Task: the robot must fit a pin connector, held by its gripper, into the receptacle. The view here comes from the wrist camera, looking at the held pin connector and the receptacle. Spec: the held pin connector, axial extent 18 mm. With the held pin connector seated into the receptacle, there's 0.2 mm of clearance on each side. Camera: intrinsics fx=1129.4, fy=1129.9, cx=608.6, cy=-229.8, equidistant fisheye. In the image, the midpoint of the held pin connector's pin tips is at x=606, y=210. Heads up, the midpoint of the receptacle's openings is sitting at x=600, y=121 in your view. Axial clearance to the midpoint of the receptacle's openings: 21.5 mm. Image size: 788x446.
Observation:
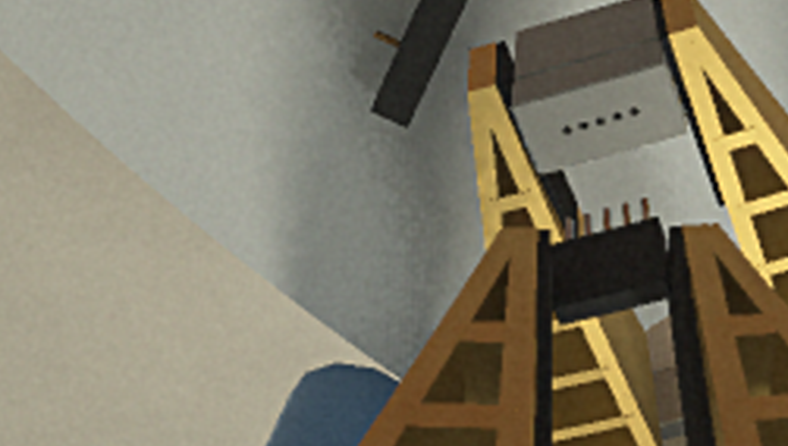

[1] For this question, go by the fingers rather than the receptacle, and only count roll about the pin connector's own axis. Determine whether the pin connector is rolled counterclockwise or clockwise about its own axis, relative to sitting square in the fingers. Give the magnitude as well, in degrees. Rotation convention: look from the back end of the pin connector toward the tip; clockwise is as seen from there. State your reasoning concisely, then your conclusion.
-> Across its tip, its midline runs from x=564, y=221 to x=648, y=199
Square in the fingers, that would run from x=562, y=211 to x=649, y=209
So it's rolled about 18° counterclockwise
=> 18° counterclockwise
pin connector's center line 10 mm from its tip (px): x=609, y=259
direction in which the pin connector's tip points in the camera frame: [-0.04, -0.26, 0.97]
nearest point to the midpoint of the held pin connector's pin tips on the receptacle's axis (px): x=606, y=210
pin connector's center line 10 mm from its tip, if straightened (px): x=609, y=259
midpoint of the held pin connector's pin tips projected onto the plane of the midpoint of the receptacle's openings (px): x=600, y=121
